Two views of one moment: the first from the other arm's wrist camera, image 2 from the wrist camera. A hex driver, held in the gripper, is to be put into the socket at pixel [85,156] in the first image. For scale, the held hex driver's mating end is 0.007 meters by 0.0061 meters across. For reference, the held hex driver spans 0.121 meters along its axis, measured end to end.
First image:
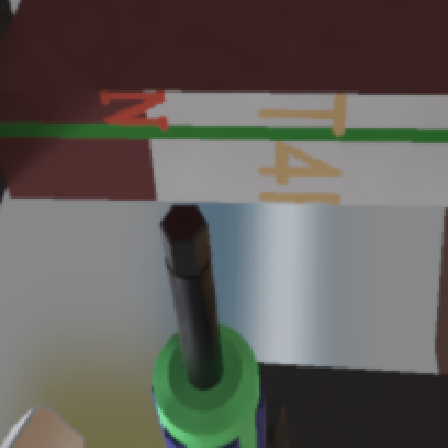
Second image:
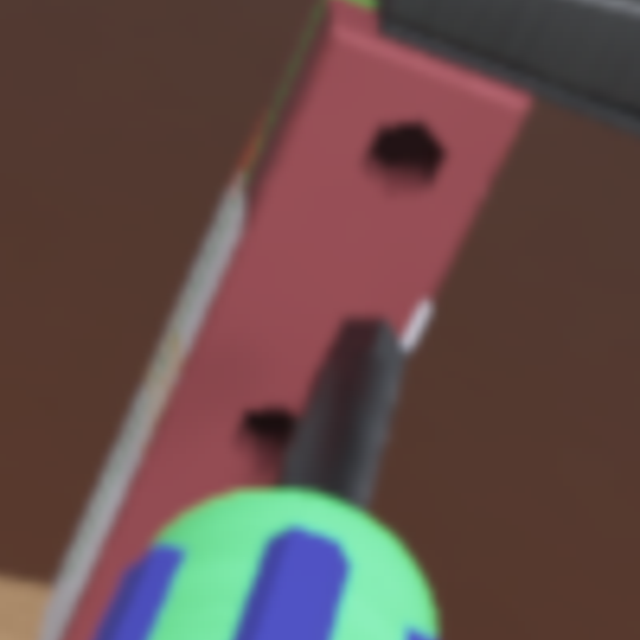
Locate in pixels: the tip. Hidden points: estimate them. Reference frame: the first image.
[183, 222]
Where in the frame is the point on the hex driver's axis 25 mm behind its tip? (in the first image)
[194, 301]
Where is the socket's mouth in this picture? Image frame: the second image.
[403, 159]
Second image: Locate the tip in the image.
[366, 349]
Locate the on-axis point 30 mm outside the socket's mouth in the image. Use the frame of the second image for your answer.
[423, 288]
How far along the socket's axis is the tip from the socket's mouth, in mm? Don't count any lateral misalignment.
10.8 mm
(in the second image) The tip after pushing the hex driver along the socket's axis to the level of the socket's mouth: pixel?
[362, 302]
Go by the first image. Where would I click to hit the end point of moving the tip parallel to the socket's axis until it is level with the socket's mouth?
[177, 170]
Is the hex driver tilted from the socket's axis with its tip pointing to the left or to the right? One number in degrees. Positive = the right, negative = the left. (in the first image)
-2
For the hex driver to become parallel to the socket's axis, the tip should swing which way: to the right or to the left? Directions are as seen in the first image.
right
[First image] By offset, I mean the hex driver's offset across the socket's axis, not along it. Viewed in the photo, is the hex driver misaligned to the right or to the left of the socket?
Right
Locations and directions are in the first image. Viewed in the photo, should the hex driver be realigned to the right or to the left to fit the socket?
Left
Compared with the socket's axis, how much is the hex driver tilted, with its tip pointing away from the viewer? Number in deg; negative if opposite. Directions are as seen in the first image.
-9
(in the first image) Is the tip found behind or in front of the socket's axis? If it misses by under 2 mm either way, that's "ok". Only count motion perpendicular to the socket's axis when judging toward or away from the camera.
in front
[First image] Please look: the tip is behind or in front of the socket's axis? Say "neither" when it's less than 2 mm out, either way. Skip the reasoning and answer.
in front
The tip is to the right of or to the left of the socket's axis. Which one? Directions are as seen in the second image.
left
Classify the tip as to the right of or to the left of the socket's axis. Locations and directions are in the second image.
left
